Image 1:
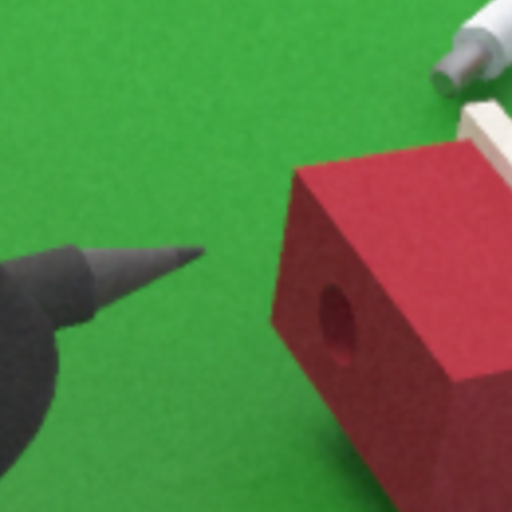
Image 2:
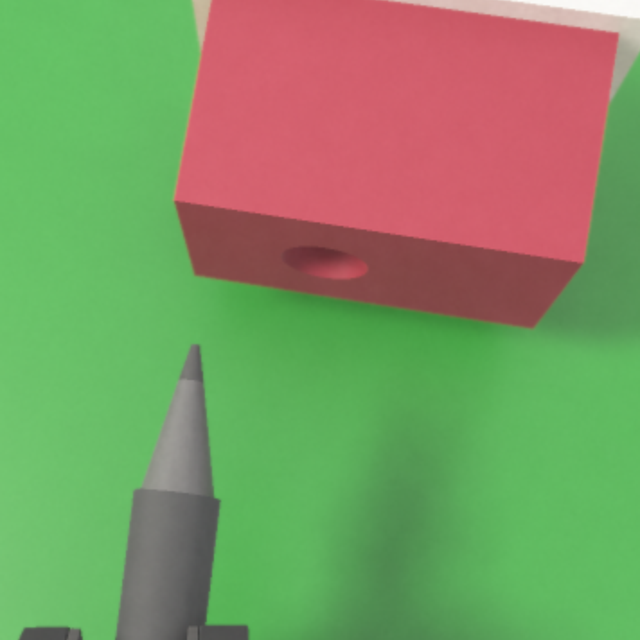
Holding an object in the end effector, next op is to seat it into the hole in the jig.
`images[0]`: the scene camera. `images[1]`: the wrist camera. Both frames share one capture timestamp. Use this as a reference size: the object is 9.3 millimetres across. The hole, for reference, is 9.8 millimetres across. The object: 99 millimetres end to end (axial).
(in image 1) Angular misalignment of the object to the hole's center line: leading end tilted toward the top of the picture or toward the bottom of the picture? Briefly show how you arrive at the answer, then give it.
Leading end at [204, 250]
20 mm back along its center line: [49, 290]
If it were straight, that would be at [46, 278]
The difference has a component of 12.7 px toward the bottom of the picture
At about 8.7 px/mm, that's 12.7 / 8.7 = 1.5 mm
Its back end leans asin(1.5 / 20) = 4° that way, so its leading end points toward the top of the picture
=> up
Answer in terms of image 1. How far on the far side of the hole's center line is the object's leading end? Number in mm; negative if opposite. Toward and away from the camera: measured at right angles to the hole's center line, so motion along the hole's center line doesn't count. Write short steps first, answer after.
Image 1: leading end at [204, 250], hole at [337, 324]
Image 2: leading end at [195, 344], hole at [324, 263]
Let g be the gap along the axis, d the offset away from image 1's camera, and s the offset downward in image 1
s ≈ -11.5 mm
In image 1 it looks 13.8 mm out along the axis: 0.91 g + 0.42 d + 0.01 s = 13.8
In image 2 it looks -12.0 mm across the axis (right is positive): -0.73 d + 0.68 s = -12.0
Solving: g = 12.6 mm, d = 5.7 mm
=> 5.7
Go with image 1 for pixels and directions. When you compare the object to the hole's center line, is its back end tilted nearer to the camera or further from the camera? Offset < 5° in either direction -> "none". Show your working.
If it were straight, the object would be seen about 67° from end-on
It's seen about 67° from end-on
Its back end leans 67 - 67 = 0°
=> none
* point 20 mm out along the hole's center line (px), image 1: [182, 354]
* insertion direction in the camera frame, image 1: [0.89, -0.13, 0.44]
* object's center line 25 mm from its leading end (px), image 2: [167, 577]
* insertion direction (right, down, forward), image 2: [0.17, -0.98, 0.08]
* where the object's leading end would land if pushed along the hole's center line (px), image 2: [216, 230]
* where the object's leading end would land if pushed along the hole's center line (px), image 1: [300, 233]
